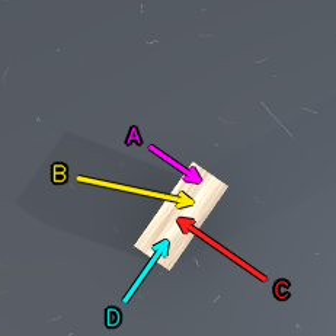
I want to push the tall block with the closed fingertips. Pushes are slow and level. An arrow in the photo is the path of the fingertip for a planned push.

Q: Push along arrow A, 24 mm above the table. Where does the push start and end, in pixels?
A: From (150, 147) to (198, 180)

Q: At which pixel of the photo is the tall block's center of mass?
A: (180, 219)

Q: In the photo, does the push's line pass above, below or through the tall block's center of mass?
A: Above it

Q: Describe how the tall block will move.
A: It slides, and turns clockwise by about 15° (seen from above).
